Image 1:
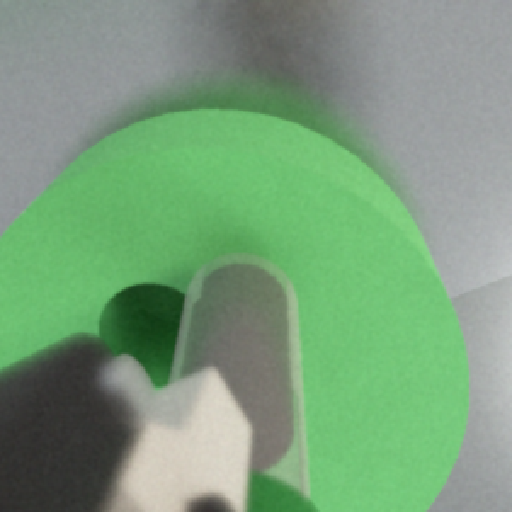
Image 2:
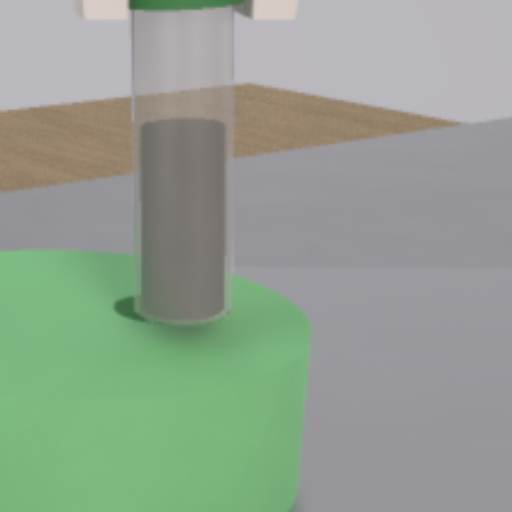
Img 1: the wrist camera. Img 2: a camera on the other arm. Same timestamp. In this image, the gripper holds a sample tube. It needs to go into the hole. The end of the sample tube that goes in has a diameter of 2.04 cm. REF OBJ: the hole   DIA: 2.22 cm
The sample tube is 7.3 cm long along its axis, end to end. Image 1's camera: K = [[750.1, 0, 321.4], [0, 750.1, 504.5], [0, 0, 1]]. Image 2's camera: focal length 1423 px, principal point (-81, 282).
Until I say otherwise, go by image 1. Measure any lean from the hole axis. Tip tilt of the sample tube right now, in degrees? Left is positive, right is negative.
+2°

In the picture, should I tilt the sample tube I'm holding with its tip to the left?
No

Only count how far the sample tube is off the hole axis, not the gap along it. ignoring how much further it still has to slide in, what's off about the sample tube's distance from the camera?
it's too close

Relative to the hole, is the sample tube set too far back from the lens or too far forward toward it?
Too far forward toward the lens, 14 mm.

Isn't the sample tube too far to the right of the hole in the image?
Yes

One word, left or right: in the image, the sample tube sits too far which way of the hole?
right

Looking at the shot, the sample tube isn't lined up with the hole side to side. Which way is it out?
Right

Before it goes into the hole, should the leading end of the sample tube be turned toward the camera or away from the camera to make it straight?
away

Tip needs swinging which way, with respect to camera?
Away from the camera.

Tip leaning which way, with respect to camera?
Toward the camera.
